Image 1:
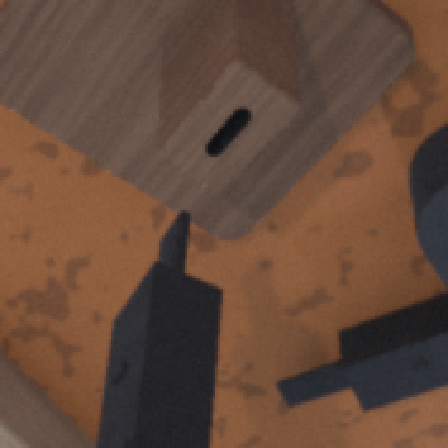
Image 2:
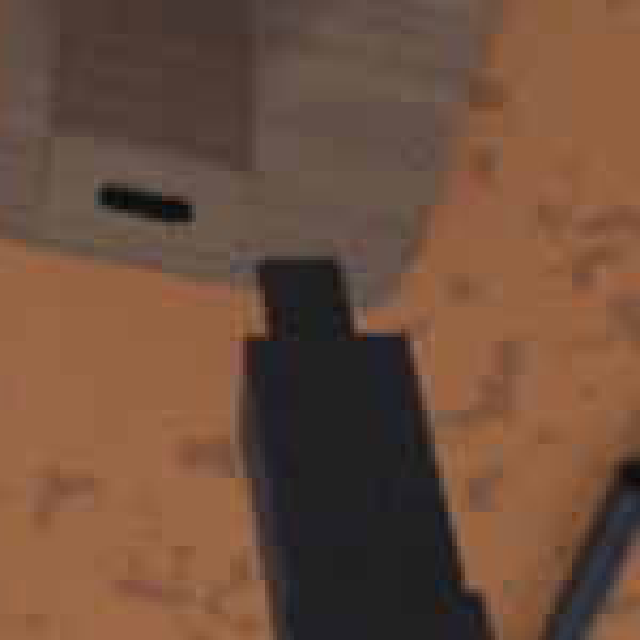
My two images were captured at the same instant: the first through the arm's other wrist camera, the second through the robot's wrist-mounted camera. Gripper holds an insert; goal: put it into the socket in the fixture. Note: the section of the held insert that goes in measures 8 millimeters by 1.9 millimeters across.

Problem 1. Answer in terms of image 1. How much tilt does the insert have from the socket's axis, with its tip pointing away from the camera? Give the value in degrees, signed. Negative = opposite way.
-5
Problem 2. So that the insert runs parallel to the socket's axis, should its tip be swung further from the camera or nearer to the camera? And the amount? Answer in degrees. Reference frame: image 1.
Further, 5°
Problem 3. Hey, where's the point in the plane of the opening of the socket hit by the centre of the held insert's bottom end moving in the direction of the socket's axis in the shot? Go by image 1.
[175, 203]
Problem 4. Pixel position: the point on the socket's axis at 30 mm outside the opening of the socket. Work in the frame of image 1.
[230, 277]
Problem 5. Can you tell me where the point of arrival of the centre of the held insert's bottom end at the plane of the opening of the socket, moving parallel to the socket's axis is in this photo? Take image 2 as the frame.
[297, 225]
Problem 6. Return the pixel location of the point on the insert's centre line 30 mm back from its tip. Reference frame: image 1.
[157, 389]
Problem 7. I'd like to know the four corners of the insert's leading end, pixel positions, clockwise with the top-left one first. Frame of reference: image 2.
[256, 257], [342, 256], [340, 273], [255, 274]
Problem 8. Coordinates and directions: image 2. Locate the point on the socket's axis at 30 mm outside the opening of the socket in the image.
[137, 435]
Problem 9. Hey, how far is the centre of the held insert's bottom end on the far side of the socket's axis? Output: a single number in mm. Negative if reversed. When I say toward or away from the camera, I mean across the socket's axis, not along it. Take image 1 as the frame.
11.7
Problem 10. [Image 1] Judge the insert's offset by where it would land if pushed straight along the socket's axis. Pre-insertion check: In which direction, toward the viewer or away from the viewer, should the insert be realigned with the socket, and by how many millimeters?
Toward the viewer, 11.7 mm
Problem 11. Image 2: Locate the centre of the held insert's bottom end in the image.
[298, 265]
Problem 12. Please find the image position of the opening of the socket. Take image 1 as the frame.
[227, 132]
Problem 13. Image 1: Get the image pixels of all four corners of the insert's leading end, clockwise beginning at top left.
[181, 208], [193, 213], [169, 247], [158, 243]
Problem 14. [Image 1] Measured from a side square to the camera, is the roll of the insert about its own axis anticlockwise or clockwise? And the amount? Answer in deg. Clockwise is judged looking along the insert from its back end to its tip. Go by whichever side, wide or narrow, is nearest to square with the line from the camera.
Clockwise, 22°
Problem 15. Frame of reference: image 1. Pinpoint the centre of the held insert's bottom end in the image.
[175, 228]
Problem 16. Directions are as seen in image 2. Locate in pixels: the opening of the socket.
[146, 205]
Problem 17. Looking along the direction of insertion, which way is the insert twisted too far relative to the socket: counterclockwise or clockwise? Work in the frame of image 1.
counterclockwise
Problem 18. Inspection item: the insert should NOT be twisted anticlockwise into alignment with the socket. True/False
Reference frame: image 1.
True
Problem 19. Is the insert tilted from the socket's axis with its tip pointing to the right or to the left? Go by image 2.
Left
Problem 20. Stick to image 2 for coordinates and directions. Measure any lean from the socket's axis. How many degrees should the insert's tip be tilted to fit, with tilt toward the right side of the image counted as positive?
7°
